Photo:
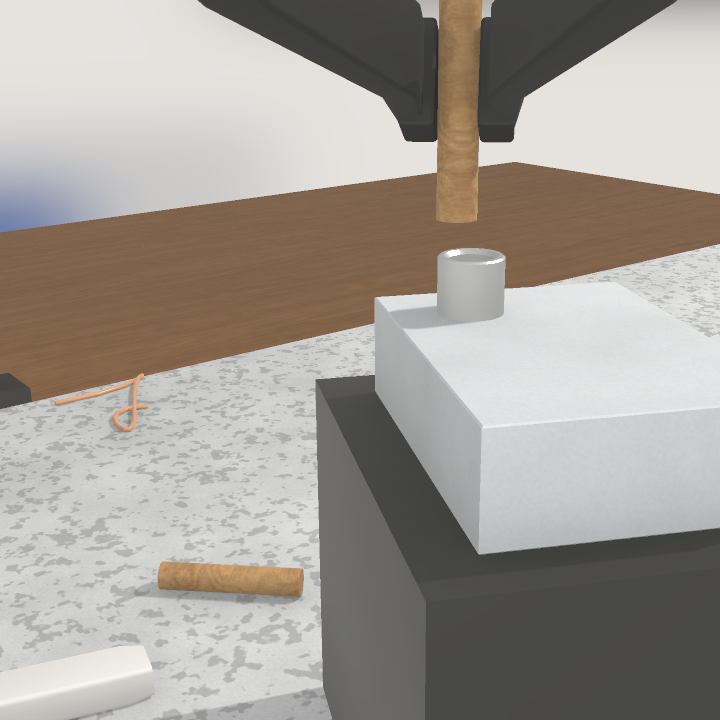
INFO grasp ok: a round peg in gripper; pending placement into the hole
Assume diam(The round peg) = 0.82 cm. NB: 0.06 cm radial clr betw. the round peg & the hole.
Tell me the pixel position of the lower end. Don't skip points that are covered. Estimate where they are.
(456,218)
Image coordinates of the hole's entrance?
(471,255)
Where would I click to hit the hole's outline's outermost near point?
(471,260)
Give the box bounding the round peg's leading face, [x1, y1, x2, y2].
[436, 215, 476, 222]
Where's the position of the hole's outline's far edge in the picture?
(471,249)
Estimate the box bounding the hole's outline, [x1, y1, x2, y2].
[448, 249, 494, 260]
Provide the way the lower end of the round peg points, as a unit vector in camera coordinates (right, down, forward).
[0.01, 0.95, 0.32]
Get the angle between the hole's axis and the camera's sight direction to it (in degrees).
77
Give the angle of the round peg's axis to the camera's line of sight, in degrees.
79
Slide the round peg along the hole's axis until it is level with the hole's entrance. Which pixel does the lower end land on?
(456,254)
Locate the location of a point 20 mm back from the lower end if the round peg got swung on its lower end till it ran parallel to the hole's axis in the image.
(458,118)
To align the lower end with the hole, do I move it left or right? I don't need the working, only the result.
right
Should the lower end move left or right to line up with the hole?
right
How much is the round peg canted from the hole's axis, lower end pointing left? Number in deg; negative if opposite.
0
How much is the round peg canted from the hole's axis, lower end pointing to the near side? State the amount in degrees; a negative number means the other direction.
0
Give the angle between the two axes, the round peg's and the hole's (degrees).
0
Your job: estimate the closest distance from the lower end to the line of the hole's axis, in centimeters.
0.32
